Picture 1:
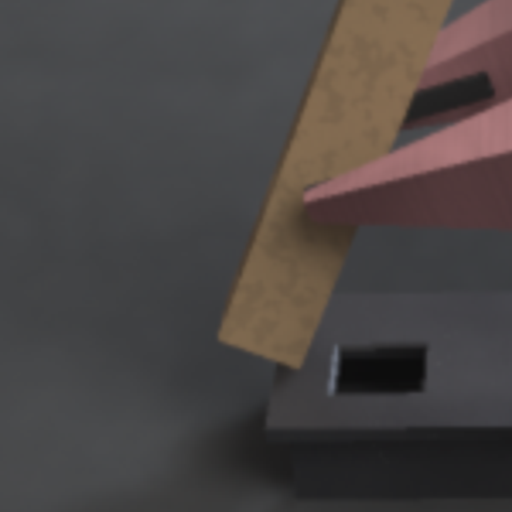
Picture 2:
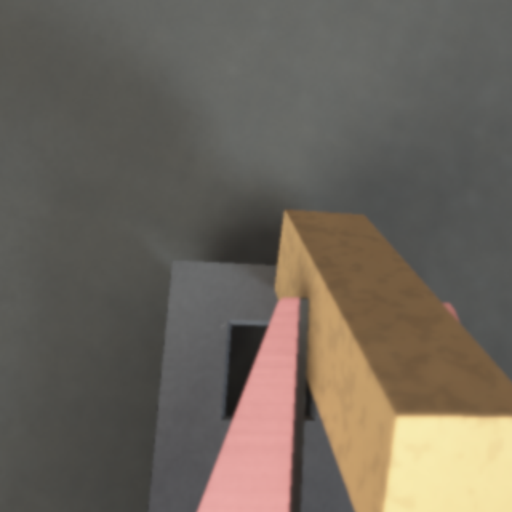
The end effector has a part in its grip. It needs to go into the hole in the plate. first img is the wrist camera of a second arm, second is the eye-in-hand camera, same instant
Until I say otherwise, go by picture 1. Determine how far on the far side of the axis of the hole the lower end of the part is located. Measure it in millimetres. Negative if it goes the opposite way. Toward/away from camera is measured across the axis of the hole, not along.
9
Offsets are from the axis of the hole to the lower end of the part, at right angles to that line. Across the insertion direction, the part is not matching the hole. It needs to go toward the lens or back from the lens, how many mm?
Toward the lens, 9 mm.
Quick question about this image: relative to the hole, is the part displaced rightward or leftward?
It's displaced leftward.
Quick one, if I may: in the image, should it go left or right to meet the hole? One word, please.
right
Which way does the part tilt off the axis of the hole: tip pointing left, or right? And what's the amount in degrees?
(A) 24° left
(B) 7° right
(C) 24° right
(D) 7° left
A
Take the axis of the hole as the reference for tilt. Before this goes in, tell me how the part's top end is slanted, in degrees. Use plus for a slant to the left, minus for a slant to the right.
-24°
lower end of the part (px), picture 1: (262, 332)
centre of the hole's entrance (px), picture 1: (379, 368)
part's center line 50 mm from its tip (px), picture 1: (367, 66)
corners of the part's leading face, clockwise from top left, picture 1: (227, 296), (306, 325), (299, 369), (217, 339)
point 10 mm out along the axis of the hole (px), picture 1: (375, 314)
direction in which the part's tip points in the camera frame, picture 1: [-0.40, 0.70, 0.59]
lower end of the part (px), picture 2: (319, 251)
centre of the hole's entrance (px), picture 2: (271, 370)
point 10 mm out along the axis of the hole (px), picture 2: (281, 370)
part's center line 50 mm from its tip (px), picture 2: (397, 383)
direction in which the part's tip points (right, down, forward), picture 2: [-0.24, -0.10, 0.97]
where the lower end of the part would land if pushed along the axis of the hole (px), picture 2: (316, 253)
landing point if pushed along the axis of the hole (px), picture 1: (264, 348)
